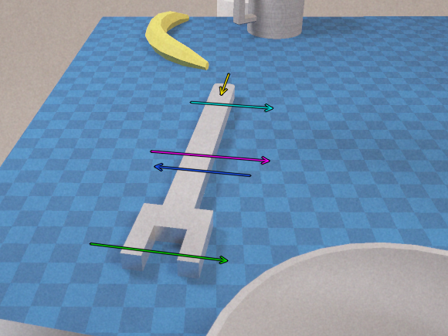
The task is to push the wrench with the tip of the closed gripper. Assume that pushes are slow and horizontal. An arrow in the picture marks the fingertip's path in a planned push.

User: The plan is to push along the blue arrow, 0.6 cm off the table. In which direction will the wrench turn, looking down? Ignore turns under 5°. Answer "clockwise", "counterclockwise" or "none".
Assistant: clockwise
